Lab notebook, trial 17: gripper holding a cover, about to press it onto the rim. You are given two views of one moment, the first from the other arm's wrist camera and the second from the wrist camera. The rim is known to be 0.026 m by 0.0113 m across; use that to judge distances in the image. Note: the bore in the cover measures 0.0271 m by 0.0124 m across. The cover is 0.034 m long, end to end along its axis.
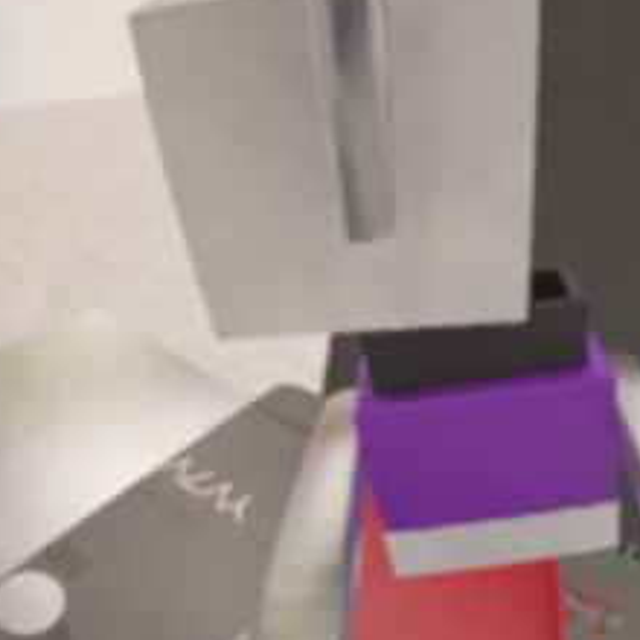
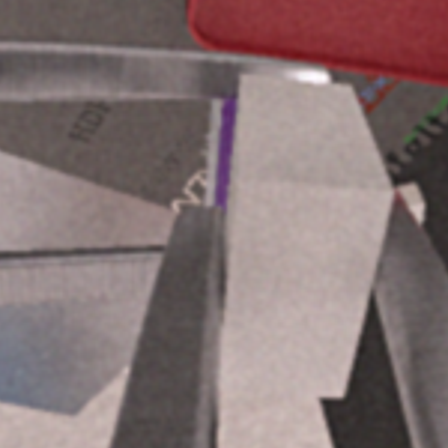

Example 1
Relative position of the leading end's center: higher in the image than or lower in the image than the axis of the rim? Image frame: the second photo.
Higher
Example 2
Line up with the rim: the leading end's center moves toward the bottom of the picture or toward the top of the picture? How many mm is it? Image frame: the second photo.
Down, 10.9 mm
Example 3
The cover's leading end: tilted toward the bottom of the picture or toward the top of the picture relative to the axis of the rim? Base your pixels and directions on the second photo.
Up
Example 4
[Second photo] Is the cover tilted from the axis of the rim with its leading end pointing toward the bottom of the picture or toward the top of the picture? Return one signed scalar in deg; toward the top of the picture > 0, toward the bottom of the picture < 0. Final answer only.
4
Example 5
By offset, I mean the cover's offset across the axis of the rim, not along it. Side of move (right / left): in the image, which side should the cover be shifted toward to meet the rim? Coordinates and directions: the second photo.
Right
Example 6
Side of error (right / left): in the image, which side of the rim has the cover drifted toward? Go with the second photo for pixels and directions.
Left
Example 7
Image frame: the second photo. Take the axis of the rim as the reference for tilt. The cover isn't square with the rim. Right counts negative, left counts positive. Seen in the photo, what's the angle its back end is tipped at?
15°
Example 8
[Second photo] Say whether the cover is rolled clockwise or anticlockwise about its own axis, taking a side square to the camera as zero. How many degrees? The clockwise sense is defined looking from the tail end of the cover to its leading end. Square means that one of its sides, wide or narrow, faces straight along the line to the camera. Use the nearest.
Clockwise, 13°
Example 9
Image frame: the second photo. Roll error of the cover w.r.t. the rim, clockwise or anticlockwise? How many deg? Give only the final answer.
0°
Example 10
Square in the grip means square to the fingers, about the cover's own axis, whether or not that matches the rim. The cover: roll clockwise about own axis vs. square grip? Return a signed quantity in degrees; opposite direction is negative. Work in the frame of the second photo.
13
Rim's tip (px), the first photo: [469, 294]
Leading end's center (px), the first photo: [371, 282]
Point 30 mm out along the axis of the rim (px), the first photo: [433, 39]
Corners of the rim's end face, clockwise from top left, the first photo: [366, 292], [567, 263], [586, 298], [358, 331]
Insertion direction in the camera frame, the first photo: [0.12, 0.86, 0.50]
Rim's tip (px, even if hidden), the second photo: [298, 213]
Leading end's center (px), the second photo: [283, 171]
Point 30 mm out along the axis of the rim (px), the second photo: [367, 305]
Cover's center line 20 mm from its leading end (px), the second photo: [290, 239]
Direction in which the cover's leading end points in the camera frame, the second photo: [-0.05, -0.50, 0.87]
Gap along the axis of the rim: 5.6 mm
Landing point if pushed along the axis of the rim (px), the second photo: [273, 158]
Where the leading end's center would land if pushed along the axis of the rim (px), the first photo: [381, 328]
